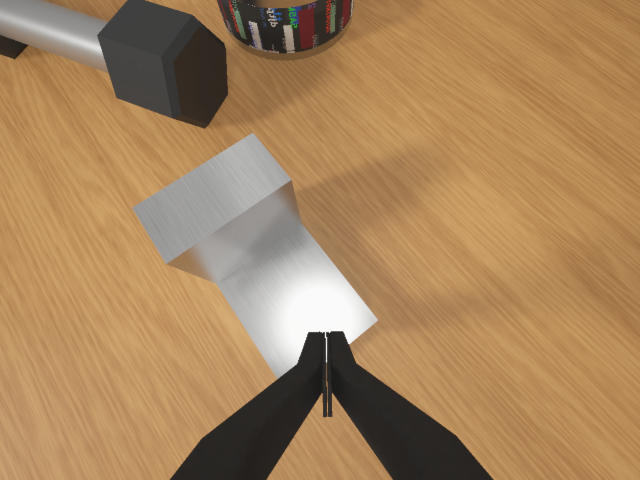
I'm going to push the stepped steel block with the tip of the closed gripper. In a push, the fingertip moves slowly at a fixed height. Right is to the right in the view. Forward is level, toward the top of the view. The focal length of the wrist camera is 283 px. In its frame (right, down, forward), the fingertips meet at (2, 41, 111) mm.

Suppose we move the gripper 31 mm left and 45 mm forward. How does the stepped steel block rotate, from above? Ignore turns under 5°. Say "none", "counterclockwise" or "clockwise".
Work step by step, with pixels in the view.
The push goes from (326, 344) to (253, 236).
In the view, it goes mostly up.
The center of mass is at (259, 252).
The push's line passes through the center of mass.
Pushing up, through the center of mass, slides it with almost no turn.
Answer: none

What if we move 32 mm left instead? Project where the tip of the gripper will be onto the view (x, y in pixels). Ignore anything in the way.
(244, 344)
